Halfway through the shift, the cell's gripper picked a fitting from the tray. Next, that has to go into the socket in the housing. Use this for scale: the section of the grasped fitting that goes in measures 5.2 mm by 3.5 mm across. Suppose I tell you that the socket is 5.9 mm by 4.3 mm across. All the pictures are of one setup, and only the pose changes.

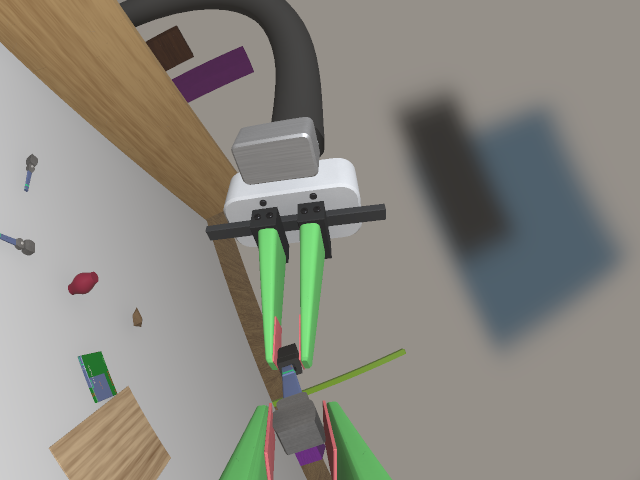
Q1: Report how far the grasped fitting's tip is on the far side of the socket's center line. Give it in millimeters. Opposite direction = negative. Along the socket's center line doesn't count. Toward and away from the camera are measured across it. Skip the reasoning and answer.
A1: -4
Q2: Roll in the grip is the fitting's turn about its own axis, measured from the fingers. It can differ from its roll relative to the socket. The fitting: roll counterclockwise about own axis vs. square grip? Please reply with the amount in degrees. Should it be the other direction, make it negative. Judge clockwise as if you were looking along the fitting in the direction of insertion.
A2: +17
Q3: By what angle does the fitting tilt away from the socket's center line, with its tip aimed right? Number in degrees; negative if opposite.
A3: -2
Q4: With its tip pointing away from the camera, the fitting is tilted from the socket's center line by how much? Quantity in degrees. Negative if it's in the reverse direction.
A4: +1

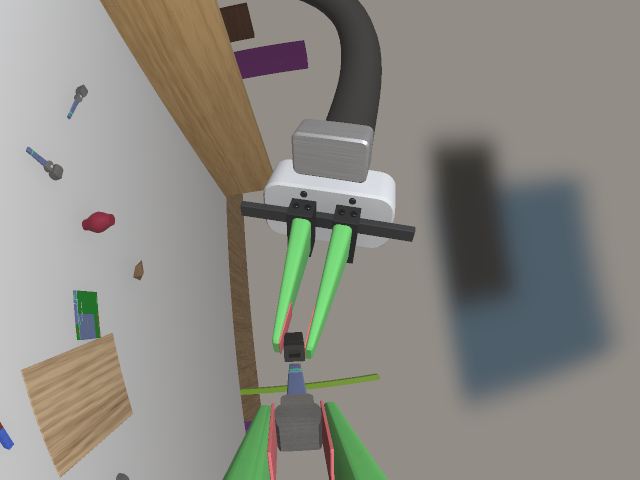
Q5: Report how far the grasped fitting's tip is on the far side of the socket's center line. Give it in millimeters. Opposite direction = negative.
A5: 0
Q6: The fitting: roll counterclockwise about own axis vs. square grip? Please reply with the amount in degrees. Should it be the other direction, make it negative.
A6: 0
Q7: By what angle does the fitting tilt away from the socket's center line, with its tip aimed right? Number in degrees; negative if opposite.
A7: 0
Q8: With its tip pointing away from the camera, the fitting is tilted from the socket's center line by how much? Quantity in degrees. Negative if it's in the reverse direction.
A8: 0

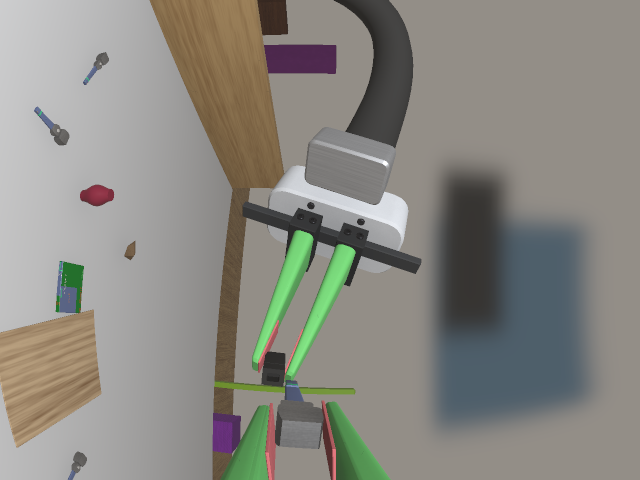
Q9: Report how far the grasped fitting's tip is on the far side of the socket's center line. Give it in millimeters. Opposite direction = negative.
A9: +1
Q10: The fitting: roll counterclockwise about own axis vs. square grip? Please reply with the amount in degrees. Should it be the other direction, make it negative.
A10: -9
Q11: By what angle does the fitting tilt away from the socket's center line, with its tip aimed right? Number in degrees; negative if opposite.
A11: -2
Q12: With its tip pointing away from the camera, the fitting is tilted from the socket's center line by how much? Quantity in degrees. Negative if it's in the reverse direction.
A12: +10

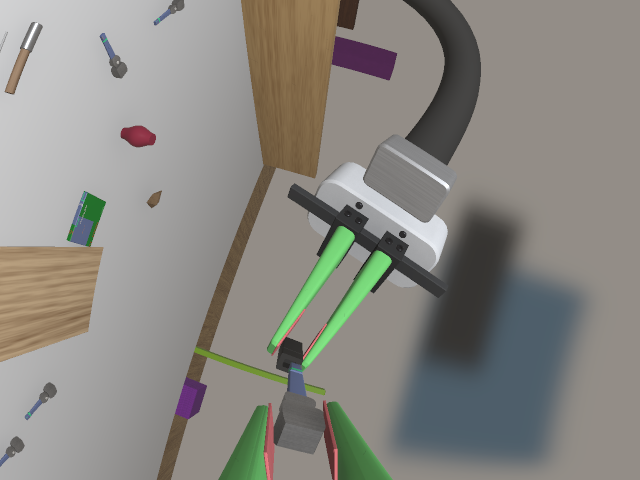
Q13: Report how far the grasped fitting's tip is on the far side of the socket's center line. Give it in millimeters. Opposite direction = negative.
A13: -1
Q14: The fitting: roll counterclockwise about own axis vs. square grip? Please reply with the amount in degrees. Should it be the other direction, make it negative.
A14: -21
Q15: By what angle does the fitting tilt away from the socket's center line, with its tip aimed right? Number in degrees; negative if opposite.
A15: -2
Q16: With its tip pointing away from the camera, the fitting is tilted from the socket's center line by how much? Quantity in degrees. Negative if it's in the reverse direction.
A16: +2
